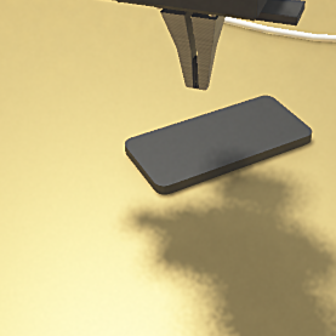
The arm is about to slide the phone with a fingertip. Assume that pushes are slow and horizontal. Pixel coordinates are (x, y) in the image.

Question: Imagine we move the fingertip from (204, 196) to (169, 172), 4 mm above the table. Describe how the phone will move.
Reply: It slides, and turns clockwise by about 15° (seen from above).
